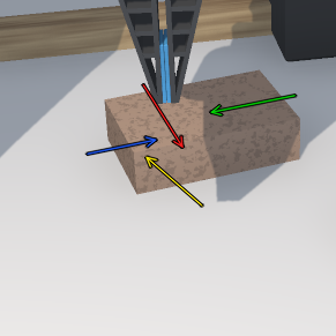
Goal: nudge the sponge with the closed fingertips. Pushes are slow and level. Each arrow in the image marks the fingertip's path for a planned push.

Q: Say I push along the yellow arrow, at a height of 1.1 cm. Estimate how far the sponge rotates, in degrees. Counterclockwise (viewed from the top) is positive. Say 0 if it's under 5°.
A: -21
